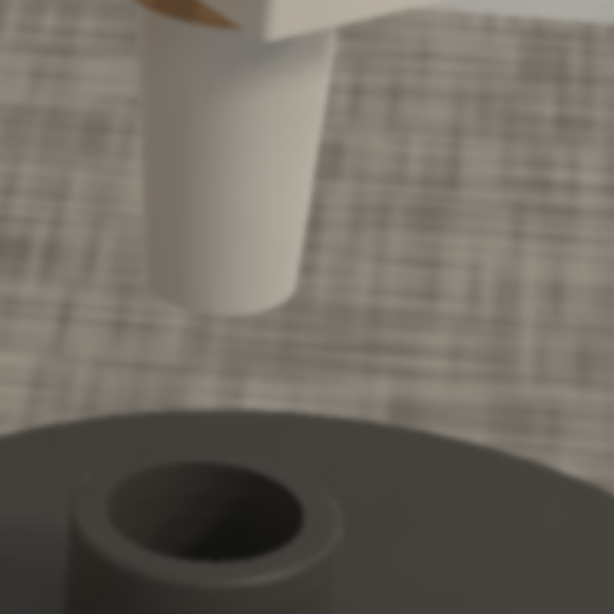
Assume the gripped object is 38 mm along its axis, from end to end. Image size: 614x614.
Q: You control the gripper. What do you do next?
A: It's lined up and straight, so slide it straight in.
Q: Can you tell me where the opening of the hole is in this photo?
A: (205, 511)
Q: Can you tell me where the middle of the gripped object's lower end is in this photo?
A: (219, 279)
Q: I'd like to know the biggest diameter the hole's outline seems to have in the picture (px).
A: 198
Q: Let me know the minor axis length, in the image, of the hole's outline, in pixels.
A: 99
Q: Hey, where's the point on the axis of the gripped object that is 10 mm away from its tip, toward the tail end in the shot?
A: (227, 156)
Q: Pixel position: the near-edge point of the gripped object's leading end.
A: (217, 314)
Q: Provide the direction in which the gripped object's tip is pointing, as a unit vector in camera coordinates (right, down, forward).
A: [-0.03, 0.85, 0.53]
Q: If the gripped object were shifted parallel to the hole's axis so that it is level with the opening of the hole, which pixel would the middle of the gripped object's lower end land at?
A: (204, 512)
